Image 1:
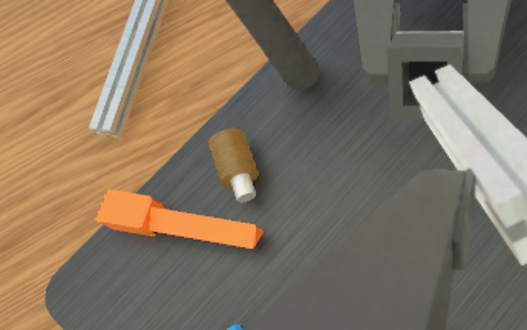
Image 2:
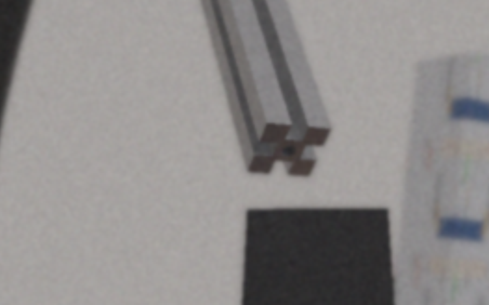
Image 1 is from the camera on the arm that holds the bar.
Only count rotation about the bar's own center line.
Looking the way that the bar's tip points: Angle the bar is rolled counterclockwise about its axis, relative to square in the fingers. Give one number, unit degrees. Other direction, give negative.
20
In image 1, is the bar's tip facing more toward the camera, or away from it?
Away
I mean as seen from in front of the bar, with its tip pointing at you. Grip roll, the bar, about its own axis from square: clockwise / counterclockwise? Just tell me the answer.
Clockwise
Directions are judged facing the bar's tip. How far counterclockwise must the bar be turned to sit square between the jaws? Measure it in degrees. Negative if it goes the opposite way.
20
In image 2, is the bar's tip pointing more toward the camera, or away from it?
Toward
